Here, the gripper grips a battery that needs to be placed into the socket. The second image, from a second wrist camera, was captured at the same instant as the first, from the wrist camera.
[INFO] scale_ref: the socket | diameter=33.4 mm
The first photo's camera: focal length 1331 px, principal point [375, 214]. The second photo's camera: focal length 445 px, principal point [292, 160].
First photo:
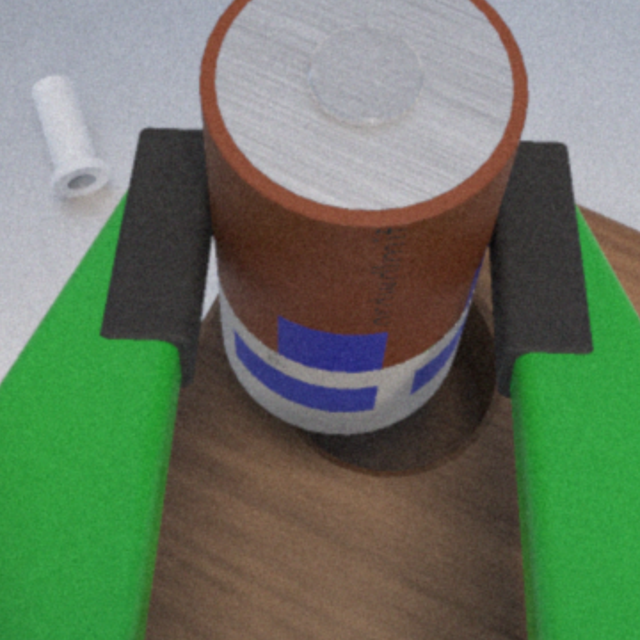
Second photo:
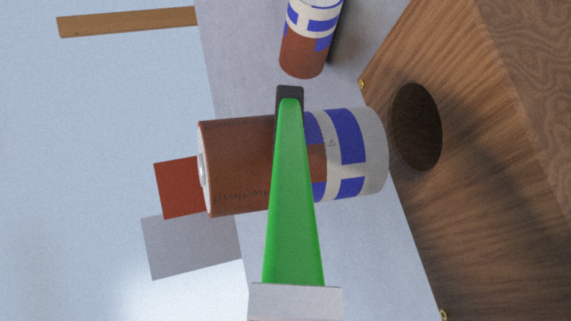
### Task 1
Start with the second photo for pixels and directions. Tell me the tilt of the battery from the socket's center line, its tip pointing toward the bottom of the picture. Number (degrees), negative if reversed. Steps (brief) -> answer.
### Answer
Tip at [368, 150]
50 mm back along its center line: [235, 165]
If it were straight, that would be at [237, 175]
The difference has a component of 10.1 px toward the top of the picture
At about 2.92 px/mm, that's 10.1 / 2.92 = 3.5 mm
Its rear end leans asin(3.5 / 50) = 4° that way, so its tip points toward the bottom of the picture
Answer: 4
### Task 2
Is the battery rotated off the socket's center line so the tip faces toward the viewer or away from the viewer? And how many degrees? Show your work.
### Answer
If it were straight, the battery would be seen about 63° from end-on
It's seen about 65° from end-on
Its rear end leans 65 - 63 = 2° away from the viewer, so its tip points toward the viewer
Answer: Toward, 2 deg
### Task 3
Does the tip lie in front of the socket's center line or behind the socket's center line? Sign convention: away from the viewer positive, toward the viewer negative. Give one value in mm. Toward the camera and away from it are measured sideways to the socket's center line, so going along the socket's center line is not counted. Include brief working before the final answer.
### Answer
The second photo: tip at [368, 150], socket at [412, 128]
The first photo: tip at [340, 322], socket at [388, 360]
Let g be the gap along the axis, d the offset away from the second photo's camera, and s the offset downward in the second photo
s ≈ 5.0 mm
In the second photo it looks 17.0 mm out along the axis: 0.85 g + 0.53 d - 0.01 s = 17.0
In the first photo it looks -7.3 mm across the axis (right is positive): -0.8 d - 0.6 s = -7.3
Solving: g = 16.7 mm, d = 5.4 mm
Answer: 5.4
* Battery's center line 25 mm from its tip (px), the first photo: [348, 241]
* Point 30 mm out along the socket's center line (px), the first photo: [397, 289]
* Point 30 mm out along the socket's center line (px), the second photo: [339, 141]
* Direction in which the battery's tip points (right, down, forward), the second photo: [0.96, -0.11, 0.27]
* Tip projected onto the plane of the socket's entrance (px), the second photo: [407, 142]
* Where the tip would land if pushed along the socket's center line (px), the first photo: [340, 359]
